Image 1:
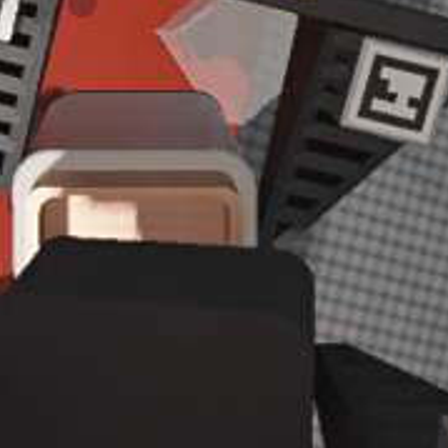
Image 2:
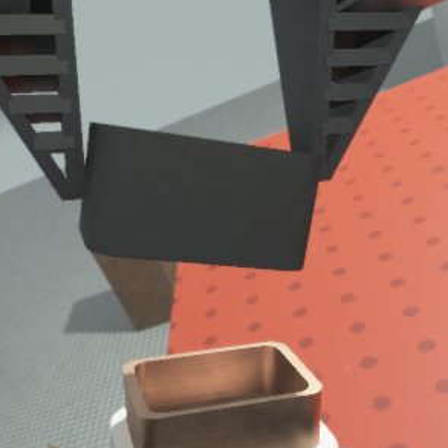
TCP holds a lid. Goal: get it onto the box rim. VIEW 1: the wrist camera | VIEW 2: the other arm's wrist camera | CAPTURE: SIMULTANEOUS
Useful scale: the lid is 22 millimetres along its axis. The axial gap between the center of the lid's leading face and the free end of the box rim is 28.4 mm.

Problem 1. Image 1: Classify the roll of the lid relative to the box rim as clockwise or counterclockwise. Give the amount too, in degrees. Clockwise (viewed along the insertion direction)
0°
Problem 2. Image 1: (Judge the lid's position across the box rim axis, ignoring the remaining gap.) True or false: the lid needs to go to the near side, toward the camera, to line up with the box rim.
True
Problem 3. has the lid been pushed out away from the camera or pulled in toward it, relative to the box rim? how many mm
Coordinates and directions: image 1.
pushed out away from the camera, 2.4 mm
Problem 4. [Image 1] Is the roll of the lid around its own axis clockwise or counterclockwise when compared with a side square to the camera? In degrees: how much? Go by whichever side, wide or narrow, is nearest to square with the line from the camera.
Counterclockwise, 18°
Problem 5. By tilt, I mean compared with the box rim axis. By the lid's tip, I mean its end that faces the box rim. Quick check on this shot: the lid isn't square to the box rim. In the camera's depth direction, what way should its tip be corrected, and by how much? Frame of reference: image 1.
Away from the camera, 3°
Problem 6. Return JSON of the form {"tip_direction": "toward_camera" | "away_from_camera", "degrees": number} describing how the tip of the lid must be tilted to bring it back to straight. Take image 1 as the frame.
{"tip_direction": "away_from_camera", "degrees": 3}
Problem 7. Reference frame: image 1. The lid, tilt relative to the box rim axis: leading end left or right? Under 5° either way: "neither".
Right
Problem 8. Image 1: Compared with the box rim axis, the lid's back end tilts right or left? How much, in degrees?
Left, 11°
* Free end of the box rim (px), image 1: [134, 257]
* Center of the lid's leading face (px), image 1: [170, 333]
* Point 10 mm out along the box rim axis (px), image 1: [133, 276]
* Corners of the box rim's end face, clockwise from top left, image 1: [24, 187], [243, 187], [243, 327], [26, 326]
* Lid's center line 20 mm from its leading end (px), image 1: [146, 402]
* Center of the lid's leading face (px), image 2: [187, 248]
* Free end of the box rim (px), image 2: [218, 375]
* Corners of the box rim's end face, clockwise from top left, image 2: [120, 361], [281, 340], [328, 391], [138, 421]
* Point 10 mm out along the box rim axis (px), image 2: [218, 333]
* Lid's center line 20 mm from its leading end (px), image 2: [201, 147]
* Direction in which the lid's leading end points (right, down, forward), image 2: [-0.14, 0.97, 0.21]
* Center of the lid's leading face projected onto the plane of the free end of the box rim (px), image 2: [191, 374]
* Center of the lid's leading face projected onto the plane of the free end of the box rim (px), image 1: [165, 269]
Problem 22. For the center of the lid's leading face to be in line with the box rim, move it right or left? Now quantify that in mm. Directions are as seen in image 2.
Right, 5.9 mm
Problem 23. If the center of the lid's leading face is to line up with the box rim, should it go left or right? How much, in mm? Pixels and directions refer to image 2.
Right, 5.9 mm
